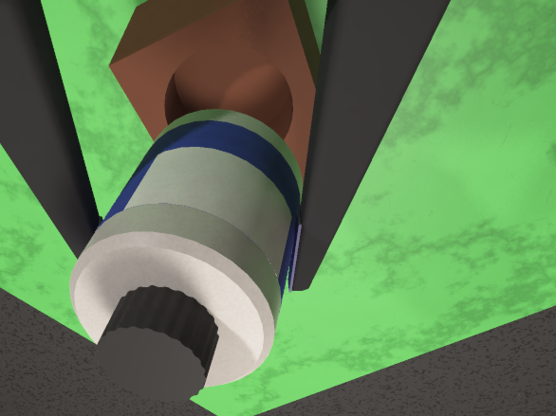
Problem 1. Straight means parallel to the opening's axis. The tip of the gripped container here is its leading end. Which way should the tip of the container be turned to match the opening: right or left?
Left
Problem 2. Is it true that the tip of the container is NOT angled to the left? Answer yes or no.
yes
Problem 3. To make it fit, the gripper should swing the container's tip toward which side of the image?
Left
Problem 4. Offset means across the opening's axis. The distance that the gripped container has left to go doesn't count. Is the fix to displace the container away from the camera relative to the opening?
Yes
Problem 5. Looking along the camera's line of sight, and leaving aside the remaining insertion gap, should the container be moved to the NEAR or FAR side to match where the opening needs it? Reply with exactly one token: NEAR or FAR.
FAR
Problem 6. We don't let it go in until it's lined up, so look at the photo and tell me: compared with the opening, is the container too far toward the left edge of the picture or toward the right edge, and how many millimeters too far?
Toward the right edge, 2.0 mm
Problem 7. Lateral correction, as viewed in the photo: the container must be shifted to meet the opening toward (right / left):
Left
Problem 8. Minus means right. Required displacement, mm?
2.0 mm
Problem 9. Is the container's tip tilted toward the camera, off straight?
No.
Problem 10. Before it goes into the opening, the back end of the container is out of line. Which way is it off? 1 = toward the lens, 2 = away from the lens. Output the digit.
1
